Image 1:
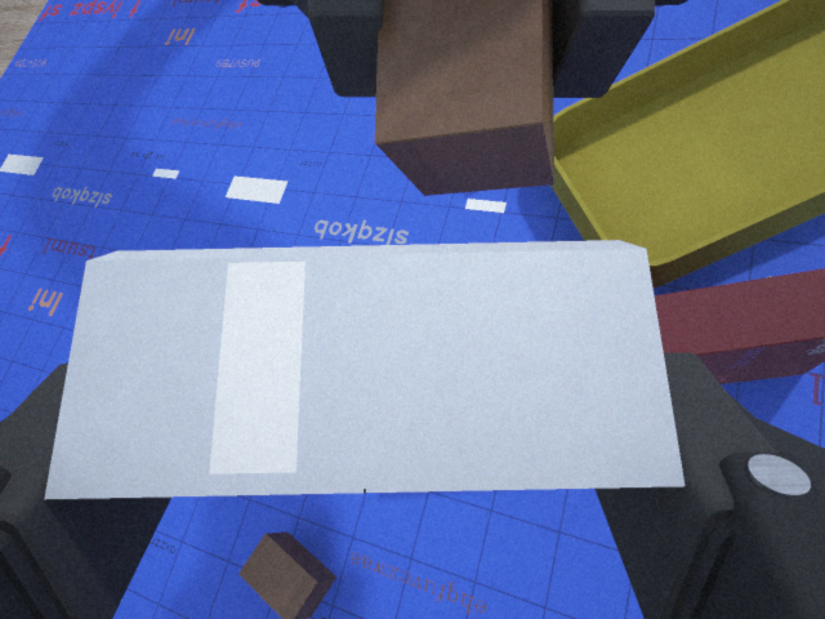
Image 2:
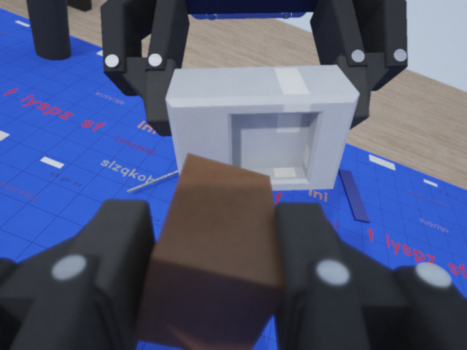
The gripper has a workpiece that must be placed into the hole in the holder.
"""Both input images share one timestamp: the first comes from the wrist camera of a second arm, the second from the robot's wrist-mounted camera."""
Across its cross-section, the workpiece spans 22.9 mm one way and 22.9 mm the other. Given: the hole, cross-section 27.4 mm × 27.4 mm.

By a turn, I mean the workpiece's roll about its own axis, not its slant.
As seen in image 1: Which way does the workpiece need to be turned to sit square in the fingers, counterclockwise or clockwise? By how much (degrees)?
clockwise, 16.7 degrees
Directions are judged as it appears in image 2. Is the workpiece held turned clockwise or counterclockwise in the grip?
clockwise
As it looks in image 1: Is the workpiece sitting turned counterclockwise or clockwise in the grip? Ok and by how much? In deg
counterclockwise, 16.7 degrees
